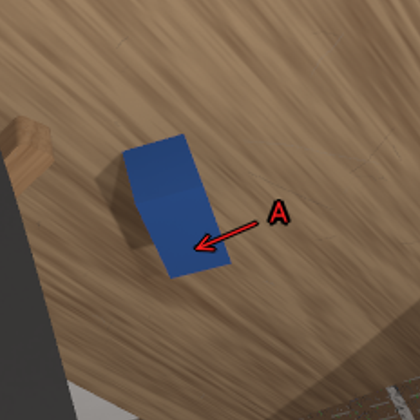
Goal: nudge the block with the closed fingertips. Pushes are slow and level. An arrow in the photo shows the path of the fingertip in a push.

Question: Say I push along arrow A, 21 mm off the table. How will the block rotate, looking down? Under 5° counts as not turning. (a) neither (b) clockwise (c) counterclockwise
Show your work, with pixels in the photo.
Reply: The push goes from (255, 223) to (197, 248).
In the photo, it goes mostly left.
The center of mass is at (177, 207). Projected to the push's height, it's at (181, 221).
The push's line passes below the center of mass.
Pushing left, below the center of mass, turns it clockwise.
Answer: b
